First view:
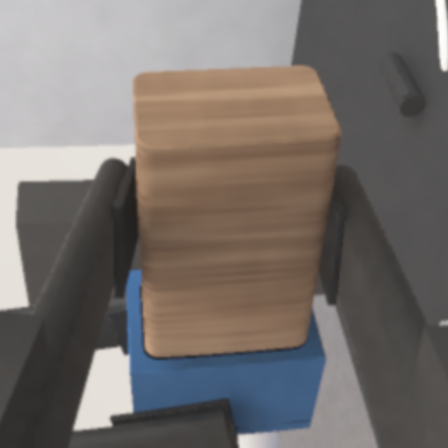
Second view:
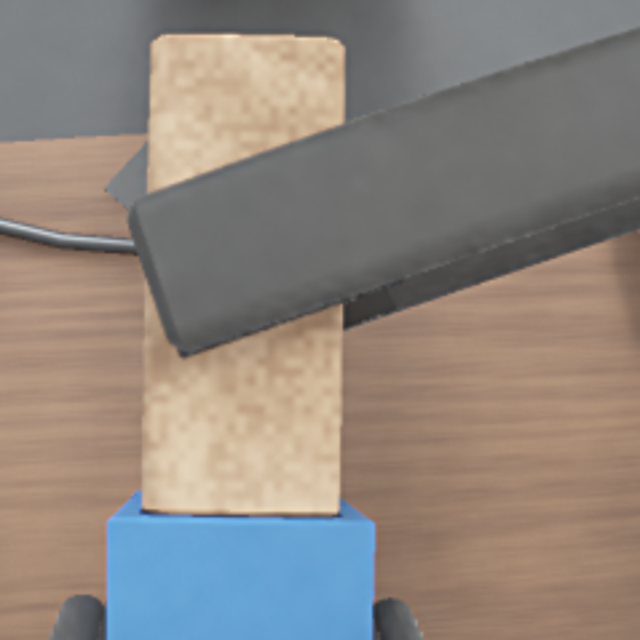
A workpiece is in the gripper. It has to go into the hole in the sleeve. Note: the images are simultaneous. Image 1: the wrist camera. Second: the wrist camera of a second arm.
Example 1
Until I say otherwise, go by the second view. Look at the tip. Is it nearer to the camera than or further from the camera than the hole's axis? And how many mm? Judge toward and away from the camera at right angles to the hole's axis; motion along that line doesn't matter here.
0 mm

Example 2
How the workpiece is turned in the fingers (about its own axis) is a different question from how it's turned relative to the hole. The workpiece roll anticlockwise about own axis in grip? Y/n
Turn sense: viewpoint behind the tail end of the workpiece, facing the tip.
yes

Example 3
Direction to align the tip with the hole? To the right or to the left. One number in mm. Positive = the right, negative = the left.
0
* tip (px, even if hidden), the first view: (222,312)
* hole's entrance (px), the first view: (221,313)
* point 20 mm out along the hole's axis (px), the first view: (225,245)
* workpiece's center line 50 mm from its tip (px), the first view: (232,116)
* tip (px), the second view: (238,503)
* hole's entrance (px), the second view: (238,504)
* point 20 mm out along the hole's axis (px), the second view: (241,338)
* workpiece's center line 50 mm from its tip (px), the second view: (245,95)
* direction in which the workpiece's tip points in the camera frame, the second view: [-0.02, 1.00, 0.00]
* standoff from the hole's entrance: 0 mm
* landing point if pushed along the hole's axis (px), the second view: (238,504)
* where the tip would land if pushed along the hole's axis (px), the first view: (221,312)
